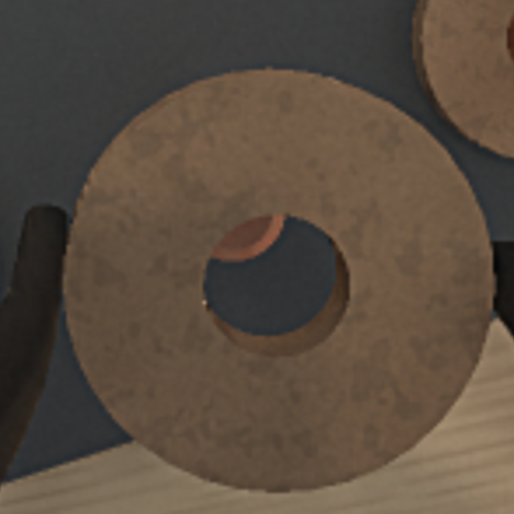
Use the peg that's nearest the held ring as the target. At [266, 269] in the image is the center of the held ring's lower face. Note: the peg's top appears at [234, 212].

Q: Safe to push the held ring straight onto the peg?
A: Yes. It's lined up and straight, so slide it straight on.
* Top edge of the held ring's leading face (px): [269, 69]
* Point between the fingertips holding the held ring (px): [270, 244]
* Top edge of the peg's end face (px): [234, 175]
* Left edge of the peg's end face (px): [196, 212]
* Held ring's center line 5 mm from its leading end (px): [274, 283]
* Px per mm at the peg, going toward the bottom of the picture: 7.6

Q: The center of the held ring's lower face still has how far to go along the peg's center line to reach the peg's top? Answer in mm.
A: Unclear from nearly end-on: about 15 to 30 mm. A side view would settle it.
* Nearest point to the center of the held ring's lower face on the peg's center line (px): [266, 269]
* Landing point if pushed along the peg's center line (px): [234, 212]
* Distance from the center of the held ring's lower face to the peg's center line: 0.0 mm
